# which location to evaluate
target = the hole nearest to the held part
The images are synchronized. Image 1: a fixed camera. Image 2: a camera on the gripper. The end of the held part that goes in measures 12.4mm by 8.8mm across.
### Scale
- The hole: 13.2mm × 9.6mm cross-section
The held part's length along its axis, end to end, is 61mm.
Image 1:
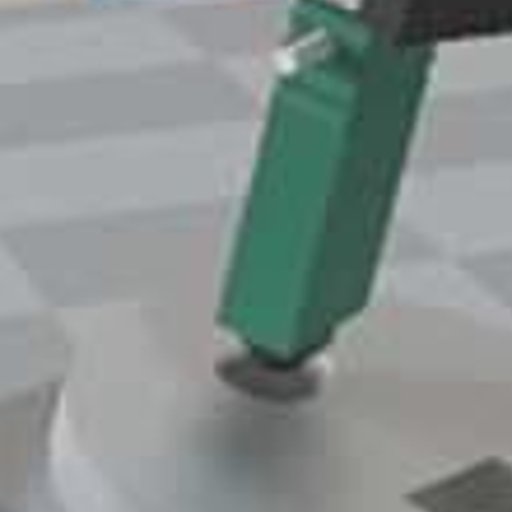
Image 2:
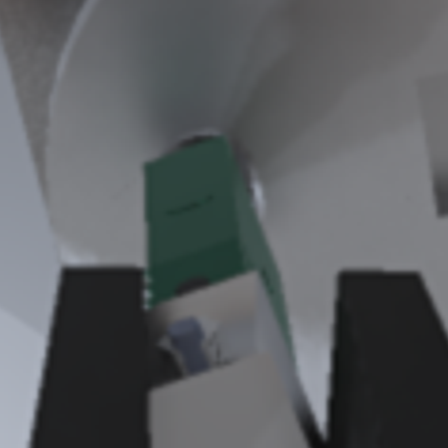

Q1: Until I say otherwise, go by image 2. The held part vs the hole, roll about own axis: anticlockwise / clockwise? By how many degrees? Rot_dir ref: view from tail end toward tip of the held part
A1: 9° anticlockwise
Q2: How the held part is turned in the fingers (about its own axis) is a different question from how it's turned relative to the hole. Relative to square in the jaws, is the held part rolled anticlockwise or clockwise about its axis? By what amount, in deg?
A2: 22° anticlockwise
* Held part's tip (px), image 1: [279, 360]
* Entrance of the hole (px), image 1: [276, 370]
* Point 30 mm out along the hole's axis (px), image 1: [342, 121]
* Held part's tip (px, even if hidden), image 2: [210, 198]
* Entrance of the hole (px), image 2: [208, 194]
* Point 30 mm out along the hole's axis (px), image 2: [223, 316]
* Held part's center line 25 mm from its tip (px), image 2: [222, 300]
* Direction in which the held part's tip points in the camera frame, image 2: [-0.02, -0.46, 0.89]
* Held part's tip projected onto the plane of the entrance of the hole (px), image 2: [209, 194]
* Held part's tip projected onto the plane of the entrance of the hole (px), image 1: [276, 371]
